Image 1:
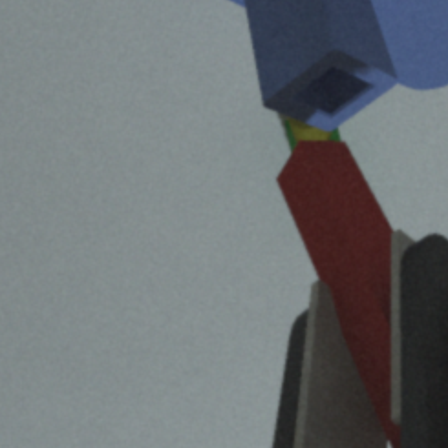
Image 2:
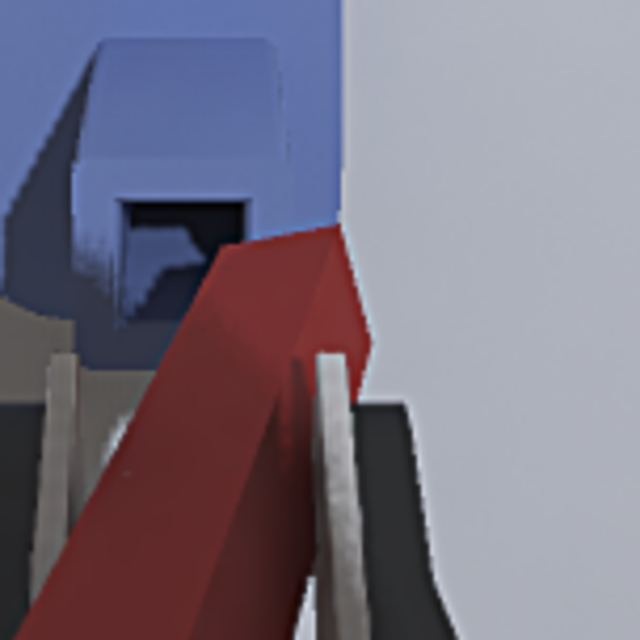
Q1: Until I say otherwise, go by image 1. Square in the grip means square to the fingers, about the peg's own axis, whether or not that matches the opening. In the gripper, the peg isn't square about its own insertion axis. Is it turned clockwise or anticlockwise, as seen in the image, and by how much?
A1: anticlockwise, 16°
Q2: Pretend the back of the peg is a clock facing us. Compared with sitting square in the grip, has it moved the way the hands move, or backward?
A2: It has moved backward, 16°.
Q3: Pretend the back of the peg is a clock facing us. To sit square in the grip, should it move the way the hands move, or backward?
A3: It should move the way the hands move, 16°.
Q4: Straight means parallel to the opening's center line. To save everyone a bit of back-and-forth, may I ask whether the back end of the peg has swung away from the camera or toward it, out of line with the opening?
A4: Toward
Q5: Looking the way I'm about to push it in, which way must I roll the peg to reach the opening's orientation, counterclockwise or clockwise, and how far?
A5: Clockwise, 16°.
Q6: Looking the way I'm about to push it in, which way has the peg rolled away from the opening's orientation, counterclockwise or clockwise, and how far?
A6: Counterclockwise, 16°.
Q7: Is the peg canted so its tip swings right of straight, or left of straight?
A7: Left
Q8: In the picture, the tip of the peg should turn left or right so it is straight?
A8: right
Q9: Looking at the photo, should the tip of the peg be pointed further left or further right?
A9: It should be pointed further right.
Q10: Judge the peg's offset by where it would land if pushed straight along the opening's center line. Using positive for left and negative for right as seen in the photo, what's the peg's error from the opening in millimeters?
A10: +5 mm
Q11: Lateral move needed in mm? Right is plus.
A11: 5 mm
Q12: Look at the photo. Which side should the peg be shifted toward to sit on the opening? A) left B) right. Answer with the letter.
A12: B
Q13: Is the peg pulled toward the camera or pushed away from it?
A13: pushed
